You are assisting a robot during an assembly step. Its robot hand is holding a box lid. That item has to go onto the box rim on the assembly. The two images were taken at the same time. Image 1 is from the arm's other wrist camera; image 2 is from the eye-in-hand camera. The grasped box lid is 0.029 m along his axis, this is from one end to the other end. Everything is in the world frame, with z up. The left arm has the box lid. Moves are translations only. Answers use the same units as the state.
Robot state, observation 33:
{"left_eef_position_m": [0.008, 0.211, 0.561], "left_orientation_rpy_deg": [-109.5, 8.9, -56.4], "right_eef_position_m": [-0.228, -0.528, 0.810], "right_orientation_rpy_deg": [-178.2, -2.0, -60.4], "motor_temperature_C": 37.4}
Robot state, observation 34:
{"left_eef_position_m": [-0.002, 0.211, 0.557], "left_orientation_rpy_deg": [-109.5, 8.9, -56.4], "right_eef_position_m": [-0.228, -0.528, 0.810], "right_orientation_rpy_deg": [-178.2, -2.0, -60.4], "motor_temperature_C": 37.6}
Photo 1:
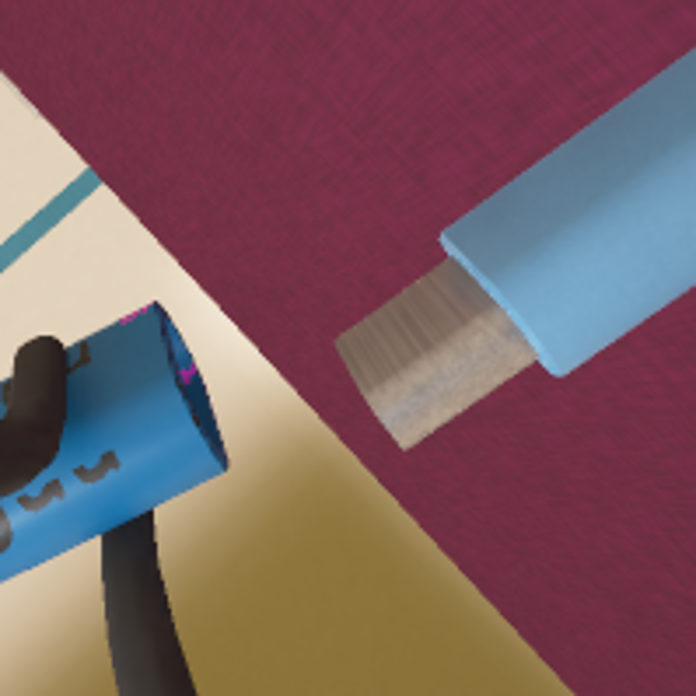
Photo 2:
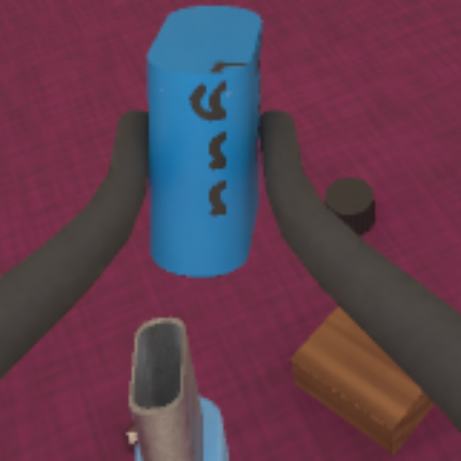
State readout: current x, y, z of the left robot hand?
[-0.002, 0.211, 0.557]
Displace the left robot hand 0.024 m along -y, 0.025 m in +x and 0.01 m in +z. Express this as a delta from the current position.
[0.025, -0.024, 0.010]
